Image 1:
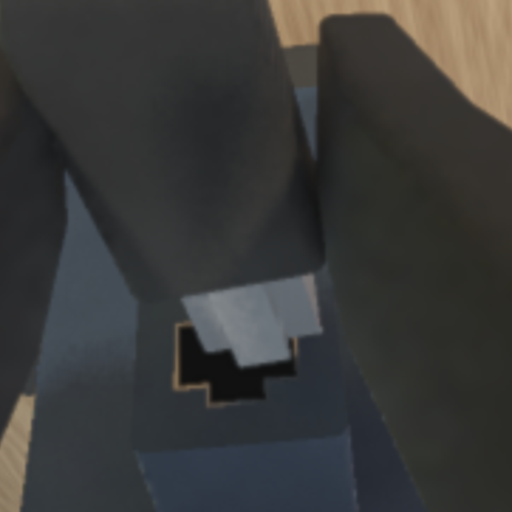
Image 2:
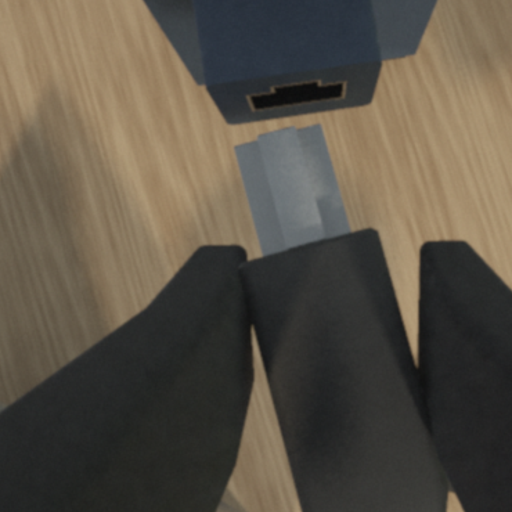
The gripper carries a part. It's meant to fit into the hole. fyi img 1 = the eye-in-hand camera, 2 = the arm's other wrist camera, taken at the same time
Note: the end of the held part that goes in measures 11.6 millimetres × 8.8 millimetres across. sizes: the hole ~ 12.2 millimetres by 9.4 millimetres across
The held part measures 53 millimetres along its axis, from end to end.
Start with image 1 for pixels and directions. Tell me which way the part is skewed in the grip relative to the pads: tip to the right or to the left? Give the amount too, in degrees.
Right, 14°
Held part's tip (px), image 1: (261, 315)
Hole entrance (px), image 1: (235, 350)
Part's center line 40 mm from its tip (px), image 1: (150, 32)
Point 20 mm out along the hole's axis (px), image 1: (209, 229)
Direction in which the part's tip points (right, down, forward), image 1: [0.24, 0.74, 0.63]
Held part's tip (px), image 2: (279, 139)
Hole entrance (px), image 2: (297, 96)
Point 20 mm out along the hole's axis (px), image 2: (320, 244)
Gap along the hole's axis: 5.3 mm
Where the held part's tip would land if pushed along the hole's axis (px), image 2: (273, 100)
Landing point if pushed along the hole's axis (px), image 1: (266, 344)
